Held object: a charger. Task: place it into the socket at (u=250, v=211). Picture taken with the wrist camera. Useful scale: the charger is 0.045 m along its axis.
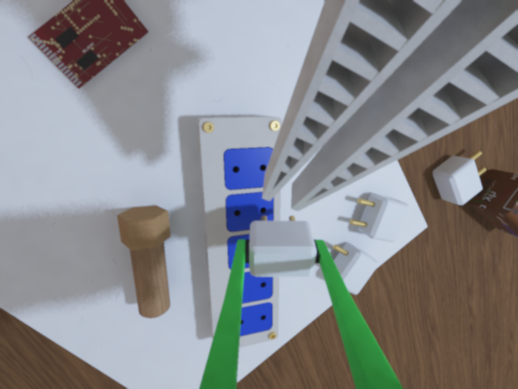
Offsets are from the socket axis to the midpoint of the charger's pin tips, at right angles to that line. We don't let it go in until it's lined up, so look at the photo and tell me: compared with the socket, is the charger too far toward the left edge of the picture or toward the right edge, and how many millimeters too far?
Toward the right edge, 15.7 mm
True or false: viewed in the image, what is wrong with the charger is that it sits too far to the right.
True
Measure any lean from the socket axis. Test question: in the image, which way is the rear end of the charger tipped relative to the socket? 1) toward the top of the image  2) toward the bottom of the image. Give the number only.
2
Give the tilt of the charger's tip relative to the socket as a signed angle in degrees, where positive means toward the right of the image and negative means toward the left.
+16°
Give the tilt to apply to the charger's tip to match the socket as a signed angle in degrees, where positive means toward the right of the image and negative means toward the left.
-16°
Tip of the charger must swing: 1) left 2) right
1
